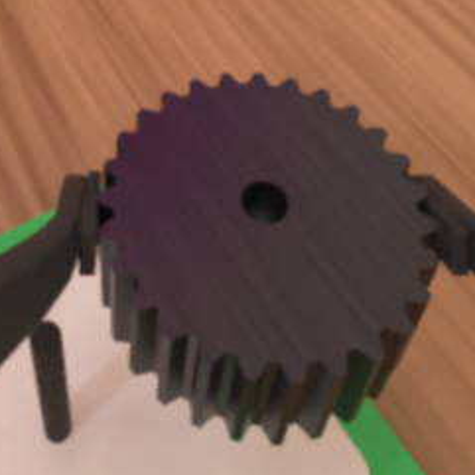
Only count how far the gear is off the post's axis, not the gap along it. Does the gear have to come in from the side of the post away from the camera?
Yes
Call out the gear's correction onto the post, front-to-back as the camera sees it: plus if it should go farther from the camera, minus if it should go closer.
-11 mm
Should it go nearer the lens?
Yes
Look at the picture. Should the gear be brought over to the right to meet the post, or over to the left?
left
